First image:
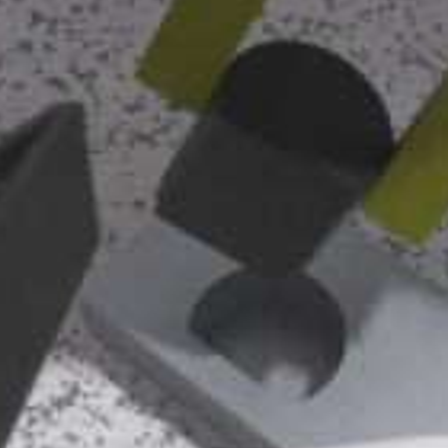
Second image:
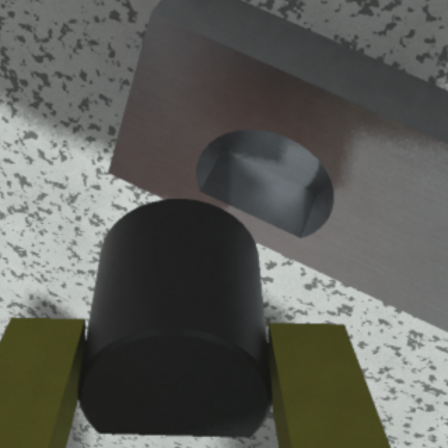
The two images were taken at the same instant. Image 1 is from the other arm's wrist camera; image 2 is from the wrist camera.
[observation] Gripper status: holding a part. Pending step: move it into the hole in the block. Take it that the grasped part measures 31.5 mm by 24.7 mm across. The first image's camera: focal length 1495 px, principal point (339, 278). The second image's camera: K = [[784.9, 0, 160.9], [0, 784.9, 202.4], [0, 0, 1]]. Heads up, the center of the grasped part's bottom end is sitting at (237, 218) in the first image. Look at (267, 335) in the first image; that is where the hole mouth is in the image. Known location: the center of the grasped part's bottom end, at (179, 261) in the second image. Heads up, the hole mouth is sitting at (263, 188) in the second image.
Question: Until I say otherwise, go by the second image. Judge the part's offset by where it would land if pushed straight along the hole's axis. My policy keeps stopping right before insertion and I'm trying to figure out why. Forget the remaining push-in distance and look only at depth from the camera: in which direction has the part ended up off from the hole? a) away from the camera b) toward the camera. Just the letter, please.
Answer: b
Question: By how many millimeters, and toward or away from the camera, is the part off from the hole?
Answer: 3 mm toward the camera.
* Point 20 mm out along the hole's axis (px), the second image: (236, 247)
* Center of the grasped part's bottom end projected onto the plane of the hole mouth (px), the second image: (229, 163)
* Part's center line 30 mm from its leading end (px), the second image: (175, 374)
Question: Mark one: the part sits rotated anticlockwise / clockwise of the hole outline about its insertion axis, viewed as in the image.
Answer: anticlockwise
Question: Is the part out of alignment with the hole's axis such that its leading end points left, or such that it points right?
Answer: Left
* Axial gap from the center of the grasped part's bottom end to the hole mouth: 33 mm
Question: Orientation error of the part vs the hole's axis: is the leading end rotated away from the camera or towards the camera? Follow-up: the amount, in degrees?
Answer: Away, 13 degrees
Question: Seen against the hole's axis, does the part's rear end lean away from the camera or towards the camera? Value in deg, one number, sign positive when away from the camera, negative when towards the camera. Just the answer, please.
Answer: -13
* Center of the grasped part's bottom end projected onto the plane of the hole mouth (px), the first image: (240, 300)
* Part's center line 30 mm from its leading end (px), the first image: (296, 134)
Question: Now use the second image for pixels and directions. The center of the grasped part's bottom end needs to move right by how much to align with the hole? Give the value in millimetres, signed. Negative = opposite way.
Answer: 9
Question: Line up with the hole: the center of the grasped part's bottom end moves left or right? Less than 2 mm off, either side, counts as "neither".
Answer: Right
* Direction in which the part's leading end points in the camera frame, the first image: [-0.39, 0.43, 0.81]
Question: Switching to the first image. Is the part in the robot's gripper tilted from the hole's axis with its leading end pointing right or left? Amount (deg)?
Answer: Left, 21 degrees
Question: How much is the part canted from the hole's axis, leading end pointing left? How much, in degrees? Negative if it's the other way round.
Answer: 21
